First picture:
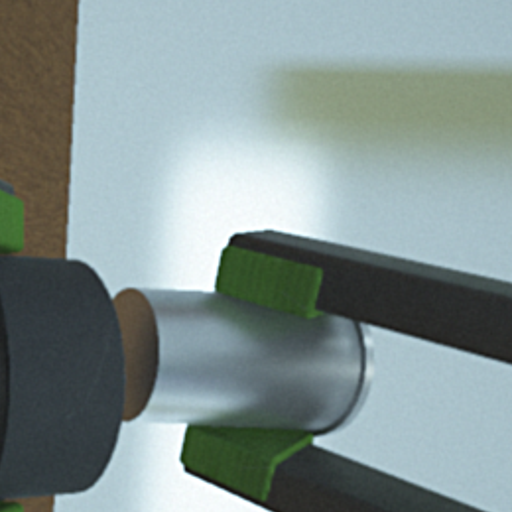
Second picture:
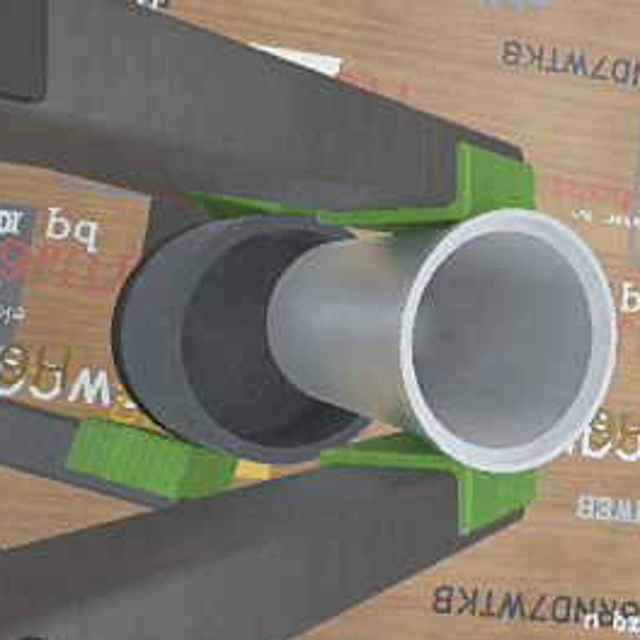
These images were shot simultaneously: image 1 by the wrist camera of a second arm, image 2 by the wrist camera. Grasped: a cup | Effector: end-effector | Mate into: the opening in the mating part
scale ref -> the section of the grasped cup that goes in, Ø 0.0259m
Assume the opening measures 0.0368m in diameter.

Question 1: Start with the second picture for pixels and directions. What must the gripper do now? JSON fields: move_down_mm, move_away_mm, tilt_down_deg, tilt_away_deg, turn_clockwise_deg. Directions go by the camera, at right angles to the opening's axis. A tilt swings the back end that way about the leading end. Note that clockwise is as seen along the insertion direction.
{"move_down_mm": 3.3, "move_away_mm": -2.6, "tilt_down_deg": -2, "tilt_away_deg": 2, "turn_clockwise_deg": 0}
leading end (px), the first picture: (125, 354)
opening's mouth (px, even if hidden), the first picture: (70, 375)
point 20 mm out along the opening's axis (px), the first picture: (163, 374)
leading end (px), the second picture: (346, 322)
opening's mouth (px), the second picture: (294, 338)
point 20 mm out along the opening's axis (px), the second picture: (353, 343)
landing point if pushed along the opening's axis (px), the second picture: (311, 320)
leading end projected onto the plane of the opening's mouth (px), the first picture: (66, 354)
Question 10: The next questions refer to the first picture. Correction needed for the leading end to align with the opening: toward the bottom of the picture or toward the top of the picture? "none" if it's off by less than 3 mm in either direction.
down
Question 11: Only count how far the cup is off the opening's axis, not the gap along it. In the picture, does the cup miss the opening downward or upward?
It misses upward in the picture.
